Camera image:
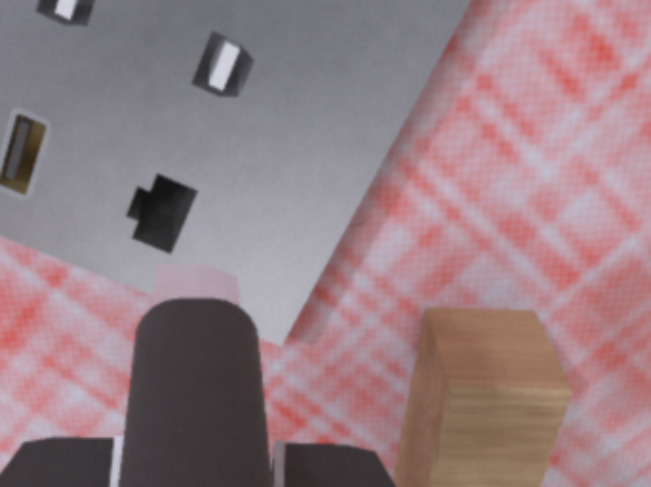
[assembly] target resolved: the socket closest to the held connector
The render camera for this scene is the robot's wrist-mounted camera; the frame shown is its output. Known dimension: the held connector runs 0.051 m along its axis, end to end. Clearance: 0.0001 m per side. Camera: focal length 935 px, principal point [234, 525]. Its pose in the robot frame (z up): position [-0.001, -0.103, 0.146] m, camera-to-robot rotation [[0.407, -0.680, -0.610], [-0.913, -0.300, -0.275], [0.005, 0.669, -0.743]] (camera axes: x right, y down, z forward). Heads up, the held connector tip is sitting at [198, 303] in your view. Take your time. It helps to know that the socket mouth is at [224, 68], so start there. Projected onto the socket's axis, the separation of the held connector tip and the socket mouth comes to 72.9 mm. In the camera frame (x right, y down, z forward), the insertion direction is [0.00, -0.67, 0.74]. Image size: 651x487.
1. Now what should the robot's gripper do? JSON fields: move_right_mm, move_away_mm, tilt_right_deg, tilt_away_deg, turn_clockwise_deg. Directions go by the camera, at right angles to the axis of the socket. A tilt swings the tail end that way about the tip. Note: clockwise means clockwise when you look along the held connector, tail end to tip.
{"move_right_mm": 2.2, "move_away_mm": 0.2, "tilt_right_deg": -1, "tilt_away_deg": 2, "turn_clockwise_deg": 23}
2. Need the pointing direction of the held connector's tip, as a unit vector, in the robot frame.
[-0.04, 0.01, -1.00]
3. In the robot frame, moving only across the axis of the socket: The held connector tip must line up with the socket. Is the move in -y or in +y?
-y
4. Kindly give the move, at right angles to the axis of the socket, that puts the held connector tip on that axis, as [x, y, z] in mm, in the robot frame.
[0.6, -2.2, 0.0]
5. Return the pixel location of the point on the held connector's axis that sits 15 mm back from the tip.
[197, 389]
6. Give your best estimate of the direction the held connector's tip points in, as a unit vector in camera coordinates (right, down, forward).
[-0.03, -0.64, 0.77]
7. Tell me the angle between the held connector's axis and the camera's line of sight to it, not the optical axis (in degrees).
27
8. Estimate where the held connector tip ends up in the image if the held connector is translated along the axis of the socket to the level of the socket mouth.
[209, 66]
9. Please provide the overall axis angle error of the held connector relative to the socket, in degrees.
2
